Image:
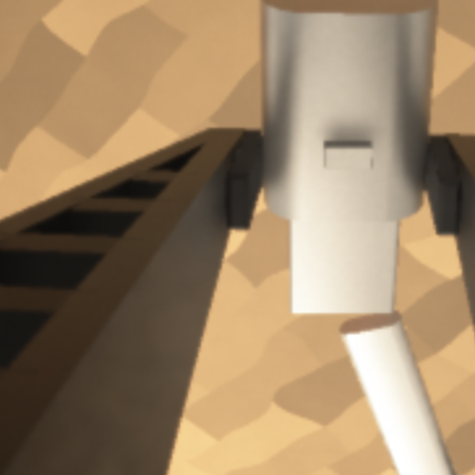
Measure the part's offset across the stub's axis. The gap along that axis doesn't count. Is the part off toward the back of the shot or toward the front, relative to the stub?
Toward the back

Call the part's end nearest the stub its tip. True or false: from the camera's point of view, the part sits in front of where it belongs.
False

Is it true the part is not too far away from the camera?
No

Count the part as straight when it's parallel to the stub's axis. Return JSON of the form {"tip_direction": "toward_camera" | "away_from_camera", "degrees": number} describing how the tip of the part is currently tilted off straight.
{"tip_direction": "away_from_camera", "degrees": 5.8}

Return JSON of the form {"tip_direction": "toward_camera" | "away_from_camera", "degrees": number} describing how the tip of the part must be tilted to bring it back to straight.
{"tip_direction": "toward_camera", "degrees": 5.8}

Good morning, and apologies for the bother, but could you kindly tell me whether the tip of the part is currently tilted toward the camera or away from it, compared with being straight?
Away

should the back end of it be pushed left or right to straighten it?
left

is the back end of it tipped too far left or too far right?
right

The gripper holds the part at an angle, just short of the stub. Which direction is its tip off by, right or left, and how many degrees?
Left, 17.5 degrees

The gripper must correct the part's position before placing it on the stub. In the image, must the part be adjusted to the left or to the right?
To the right

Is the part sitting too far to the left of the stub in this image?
Yes

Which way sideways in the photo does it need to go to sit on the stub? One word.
right
